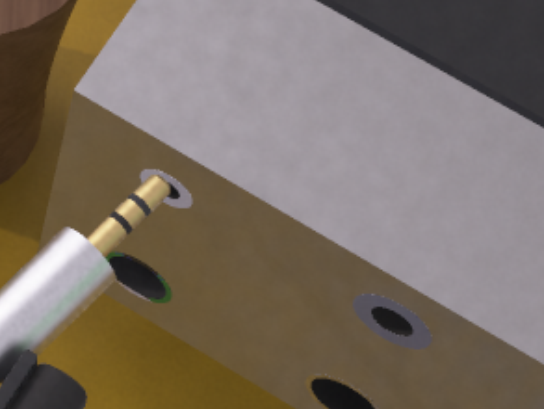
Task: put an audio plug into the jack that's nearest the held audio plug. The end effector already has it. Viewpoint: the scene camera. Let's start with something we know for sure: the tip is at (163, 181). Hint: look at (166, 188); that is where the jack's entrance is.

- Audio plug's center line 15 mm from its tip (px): (83, 259)
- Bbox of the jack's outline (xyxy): [152, 178, 180, 198]
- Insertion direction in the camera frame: [0.54, -0.75, 0.38]
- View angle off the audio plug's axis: 74°
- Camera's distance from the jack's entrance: 32.3 cm
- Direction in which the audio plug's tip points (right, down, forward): [0.71, -0.67, 0.21]
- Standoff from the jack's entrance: 2.8 mm
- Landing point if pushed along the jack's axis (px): (173, 165)
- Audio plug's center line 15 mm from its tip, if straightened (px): (105, 268)

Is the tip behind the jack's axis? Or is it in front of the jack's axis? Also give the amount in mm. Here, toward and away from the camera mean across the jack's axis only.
7.2 mm in front

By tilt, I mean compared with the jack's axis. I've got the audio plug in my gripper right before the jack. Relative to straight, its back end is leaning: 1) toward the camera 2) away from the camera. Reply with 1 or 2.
2

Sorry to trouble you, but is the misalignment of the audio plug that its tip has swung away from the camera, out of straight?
No

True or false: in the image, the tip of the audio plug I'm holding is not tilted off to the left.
True

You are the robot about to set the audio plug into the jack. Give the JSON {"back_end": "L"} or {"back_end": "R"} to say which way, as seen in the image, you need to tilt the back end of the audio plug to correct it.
{"back_end": "R"}
